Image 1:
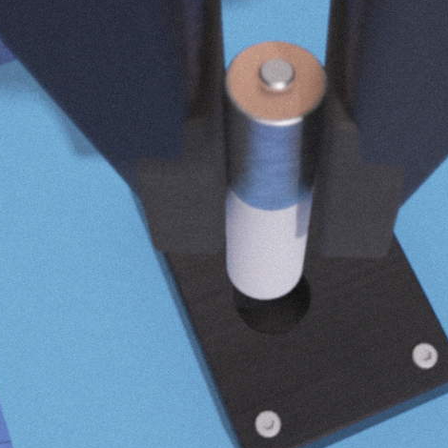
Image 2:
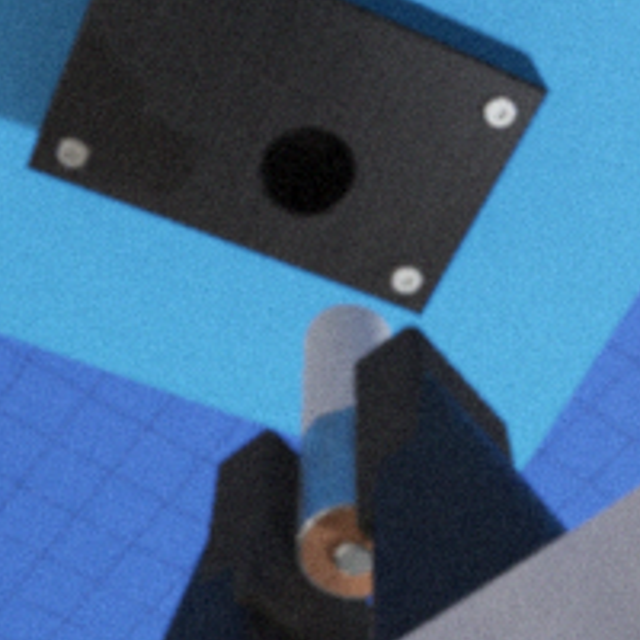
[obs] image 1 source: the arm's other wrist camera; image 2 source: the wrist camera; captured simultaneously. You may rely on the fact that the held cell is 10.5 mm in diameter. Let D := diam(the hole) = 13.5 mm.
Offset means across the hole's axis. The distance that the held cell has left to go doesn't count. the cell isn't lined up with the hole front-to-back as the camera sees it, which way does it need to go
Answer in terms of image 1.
back, away from the camera
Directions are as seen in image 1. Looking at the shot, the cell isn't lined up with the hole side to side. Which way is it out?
Left
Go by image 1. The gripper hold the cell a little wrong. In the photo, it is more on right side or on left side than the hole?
Left side
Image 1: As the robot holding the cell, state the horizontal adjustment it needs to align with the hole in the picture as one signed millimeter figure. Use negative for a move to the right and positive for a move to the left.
-1.3 mm
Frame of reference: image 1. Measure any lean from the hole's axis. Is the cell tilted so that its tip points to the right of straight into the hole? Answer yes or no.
no
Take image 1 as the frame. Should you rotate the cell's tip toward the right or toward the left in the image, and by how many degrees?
Toward the right, 2°
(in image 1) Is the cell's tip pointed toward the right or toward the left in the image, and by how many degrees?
Toward the left, 2°
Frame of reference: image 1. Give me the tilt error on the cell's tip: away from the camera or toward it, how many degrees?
Toward the camera, 7°
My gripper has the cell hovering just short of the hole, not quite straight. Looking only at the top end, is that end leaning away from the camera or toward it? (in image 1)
Away from the camera.
